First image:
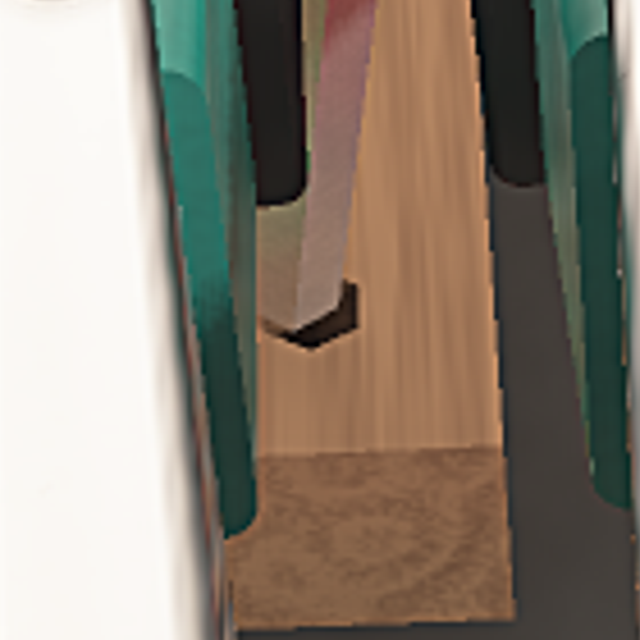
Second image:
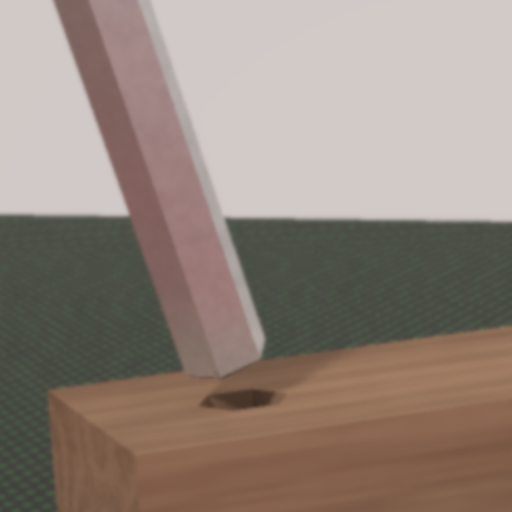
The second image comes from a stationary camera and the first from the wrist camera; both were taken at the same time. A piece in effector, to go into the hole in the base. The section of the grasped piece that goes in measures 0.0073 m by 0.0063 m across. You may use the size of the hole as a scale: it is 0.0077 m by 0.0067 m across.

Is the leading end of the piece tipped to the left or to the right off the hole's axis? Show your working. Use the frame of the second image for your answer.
Leading end at (227, 361)
20 mm back along its center line: (150, 140)
If it were straight, that would be at (210, 117)
The difference has a component of 60.5 px to the left
At about 12.71 px/mm, that's 60.5 / 12.71 = 4.8 mm
Its rear end leans asin(4.8 / 20) = 14° that way, so its leading end points to the right
Answer: Right
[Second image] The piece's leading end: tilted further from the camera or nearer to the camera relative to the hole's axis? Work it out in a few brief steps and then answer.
If it were straight, the piece would be seen about 78° from end-on
It's seen about 66° from end-on
Its rear end leans 78 - 66 = 12° nearer to the camera, so its leading end points further from the camera
Answer: Further
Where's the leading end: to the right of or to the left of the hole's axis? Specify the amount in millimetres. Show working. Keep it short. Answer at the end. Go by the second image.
Leading end at (227, 361), hole at (242, 399)
Gap along the axis ≈ 3.1 mm
Pushed straight in, it lands at (229, 398)
Its miss has a component of 12.8 px to the left
Scale that way ≈ 12.28 px/mm
Offset = 12.8 / 12.28 = 1.0 mm
Answer: Left, 1.0 mm
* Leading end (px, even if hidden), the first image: (291, 285)
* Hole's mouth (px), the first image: (311, 308)
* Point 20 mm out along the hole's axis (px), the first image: (287, 95)
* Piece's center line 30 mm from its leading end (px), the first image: (313, 61)
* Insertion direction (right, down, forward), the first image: [0.10, 0.82, 0.56]
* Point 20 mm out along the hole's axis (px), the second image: (226, 156)
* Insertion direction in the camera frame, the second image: [0.05, 0.98, 0.20]
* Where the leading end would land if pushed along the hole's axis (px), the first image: (294, 317)
